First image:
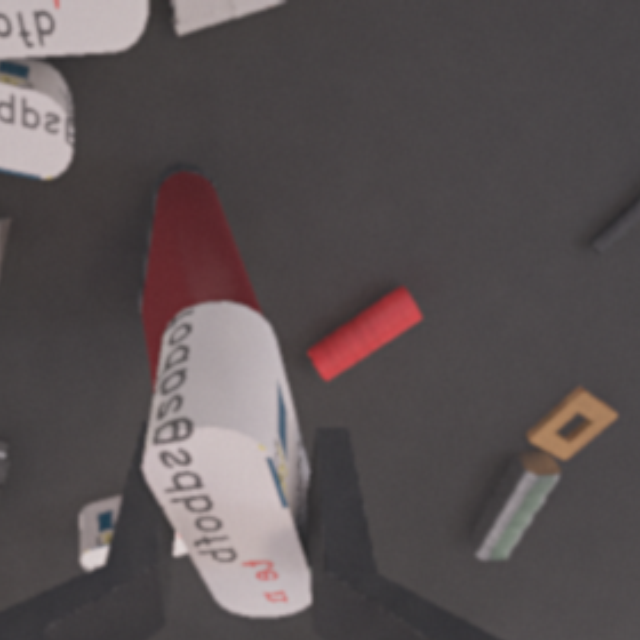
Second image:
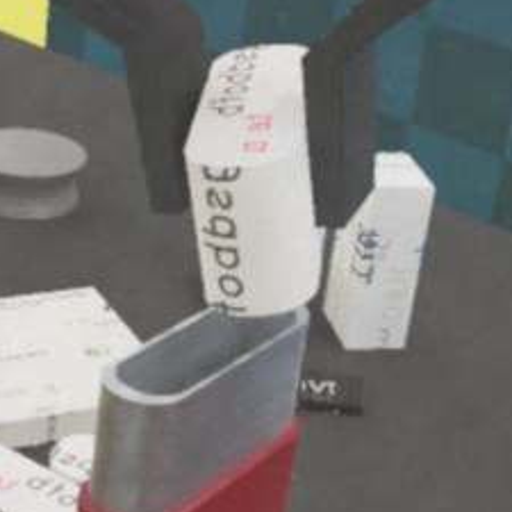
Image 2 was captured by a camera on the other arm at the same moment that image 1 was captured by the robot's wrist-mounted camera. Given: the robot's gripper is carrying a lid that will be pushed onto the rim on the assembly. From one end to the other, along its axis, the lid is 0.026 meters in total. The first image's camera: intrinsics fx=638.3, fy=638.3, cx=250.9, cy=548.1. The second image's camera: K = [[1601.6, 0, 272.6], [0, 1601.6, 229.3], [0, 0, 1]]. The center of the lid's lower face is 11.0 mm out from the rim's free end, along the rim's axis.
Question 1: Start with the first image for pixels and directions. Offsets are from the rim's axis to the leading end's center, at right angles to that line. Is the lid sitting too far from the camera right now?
No

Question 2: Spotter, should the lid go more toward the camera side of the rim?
No

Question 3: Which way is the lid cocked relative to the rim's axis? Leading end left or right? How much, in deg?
Right, 13.3°

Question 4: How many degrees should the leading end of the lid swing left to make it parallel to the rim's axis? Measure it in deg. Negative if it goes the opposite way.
13.3

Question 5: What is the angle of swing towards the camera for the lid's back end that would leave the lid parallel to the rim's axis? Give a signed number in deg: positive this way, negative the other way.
3.8

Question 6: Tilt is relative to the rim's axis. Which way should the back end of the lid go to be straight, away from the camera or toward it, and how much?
Toward the camera, 3.8 degrees.

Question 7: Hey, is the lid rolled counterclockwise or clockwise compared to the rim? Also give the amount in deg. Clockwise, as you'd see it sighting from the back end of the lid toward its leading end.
Counterclockwise, 29.0°

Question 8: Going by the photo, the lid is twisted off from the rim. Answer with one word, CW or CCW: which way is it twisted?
CCW

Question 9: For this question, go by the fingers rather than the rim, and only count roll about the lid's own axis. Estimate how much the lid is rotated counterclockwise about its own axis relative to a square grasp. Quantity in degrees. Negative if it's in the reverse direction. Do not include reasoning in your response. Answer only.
15.5

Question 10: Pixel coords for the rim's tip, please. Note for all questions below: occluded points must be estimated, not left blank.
[227, 465]

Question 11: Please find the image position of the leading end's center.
[245, 423]

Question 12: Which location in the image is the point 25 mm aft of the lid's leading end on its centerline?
[240, 534]

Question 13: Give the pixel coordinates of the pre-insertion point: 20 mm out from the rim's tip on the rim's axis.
[244, 533]

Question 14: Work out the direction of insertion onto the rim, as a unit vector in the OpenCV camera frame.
[-0.19, -0.75, 0.63]

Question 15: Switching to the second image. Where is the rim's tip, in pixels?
[210, 342]

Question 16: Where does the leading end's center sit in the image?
[271, 241]

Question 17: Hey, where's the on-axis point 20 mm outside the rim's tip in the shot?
[225, 234]

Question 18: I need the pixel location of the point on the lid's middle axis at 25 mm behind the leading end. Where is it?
[255, 108]

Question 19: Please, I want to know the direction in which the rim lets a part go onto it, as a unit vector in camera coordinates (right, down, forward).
[-0.13, 0.90, 0.42]

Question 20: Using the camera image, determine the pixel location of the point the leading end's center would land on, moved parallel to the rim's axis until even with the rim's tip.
[262, 297]

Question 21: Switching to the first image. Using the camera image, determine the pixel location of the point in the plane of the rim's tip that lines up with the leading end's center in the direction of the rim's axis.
[235, 387]

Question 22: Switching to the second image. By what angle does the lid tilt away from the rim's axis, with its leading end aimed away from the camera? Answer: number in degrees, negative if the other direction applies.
2.4

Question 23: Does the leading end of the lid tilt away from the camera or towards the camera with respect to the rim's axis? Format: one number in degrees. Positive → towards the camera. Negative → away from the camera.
-2.4
